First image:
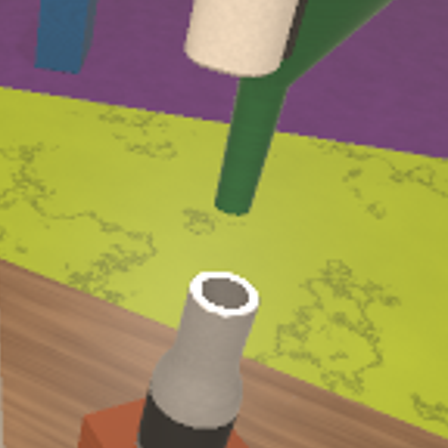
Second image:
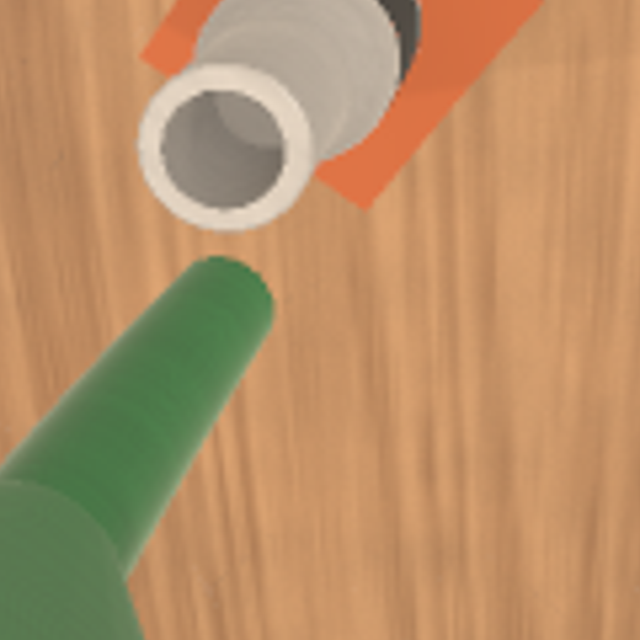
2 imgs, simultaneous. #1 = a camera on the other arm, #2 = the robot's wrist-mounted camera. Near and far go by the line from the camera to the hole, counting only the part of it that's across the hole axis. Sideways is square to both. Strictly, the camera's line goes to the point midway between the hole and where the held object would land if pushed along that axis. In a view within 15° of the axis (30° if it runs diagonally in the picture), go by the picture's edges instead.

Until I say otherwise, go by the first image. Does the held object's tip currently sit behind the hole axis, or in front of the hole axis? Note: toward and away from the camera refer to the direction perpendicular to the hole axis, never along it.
in front
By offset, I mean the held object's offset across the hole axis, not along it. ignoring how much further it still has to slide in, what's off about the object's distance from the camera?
it's too close
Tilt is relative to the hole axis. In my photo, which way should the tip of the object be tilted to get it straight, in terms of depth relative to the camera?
Away from the camera
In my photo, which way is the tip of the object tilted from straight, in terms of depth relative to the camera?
Toward the camera
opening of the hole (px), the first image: (224, 292)
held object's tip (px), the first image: (231, 206)
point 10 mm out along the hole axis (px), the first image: (233, 261)
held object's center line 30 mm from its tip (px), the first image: (264, 79)
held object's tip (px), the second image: (223, 305)
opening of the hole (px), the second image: (222, 150)
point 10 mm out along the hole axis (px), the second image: (194, 184)
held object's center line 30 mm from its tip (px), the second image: (35, 561)
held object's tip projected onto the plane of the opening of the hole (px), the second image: (301, 176)
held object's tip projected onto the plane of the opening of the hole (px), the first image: (204, 305)
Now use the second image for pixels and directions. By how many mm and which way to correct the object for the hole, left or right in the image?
7 mm left
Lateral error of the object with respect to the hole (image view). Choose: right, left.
Right
